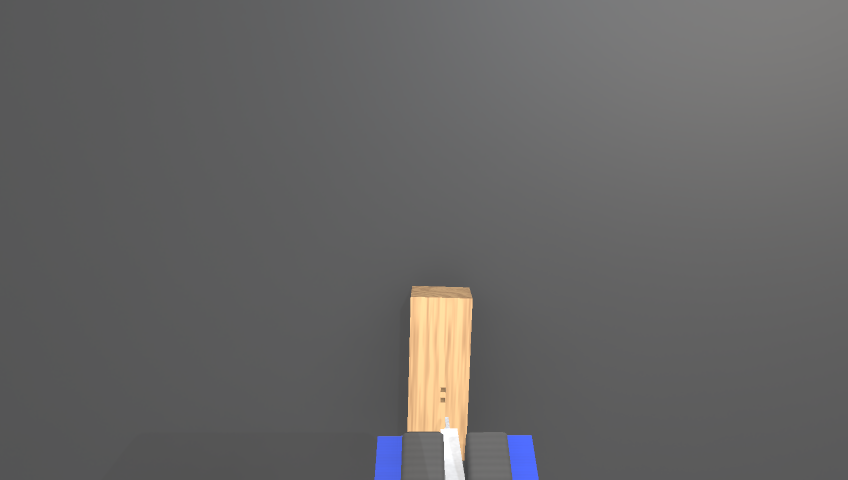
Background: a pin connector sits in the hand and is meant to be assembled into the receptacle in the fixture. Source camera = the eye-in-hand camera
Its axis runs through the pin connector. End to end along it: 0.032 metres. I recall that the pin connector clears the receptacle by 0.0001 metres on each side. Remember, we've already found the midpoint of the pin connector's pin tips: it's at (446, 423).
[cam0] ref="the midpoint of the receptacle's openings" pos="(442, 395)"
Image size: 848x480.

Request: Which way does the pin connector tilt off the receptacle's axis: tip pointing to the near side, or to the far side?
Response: Near side

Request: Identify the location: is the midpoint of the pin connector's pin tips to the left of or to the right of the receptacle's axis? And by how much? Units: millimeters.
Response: 0.5 mm right

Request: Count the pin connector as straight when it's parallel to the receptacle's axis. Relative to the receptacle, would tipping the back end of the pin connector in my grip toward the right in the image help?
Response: No

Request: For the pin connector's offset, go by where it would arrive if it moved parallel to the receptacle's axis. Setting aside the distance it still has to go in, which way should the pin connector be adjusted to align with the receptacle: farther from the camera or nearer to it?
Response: Nearer

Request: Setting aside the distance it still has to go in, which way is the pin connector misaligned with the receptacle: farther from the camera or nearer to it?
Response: Farther

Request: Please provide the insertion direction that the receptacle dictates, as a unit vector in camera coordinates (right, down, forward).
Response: [0.00, -0.15, 0.99]

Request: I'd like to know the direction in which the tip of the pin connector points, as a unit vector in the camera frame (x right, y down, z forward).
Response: [-0.04, -0.23, 0.97]

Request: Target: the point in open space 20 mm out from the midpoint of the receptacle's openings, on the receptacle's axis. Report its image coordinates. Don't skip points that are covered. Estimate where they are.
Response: (445, 438)

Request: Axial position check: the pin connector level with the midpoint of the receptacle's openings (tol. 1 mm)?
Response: No

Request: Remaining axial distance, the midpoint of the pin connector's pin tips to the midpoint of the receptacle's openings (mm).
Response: 4.9 mm

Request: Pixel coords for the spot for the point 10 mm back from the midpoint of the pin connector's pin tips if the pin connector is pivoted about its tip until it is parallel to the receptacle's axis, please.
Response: (448, 446)

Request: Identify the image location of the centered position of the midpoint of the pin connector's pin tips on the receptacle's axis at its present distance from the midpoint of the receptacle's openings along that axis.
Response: (443, 404)

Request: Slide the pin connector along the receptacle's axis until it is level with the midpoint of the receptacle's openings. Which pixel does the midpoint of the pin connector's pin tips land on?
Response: (446, 413)

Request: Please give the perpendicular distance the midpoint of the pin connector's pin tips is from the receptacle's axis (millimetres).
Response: 4.5
